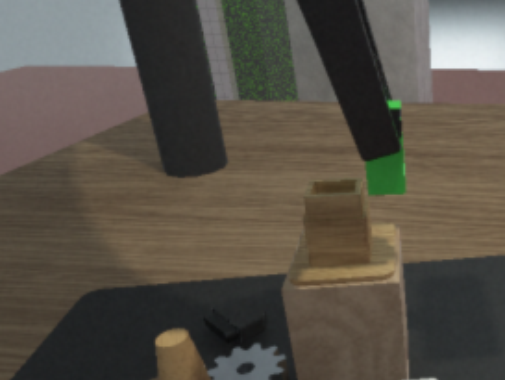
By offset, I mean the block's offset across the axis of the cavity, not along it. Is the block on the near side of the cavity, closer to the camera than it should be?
Yes
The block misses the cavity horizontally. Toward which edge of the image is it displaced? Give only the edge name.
right
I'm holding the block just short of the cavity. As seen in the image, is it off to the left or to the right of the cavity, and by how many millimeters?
To the right, 25 mm
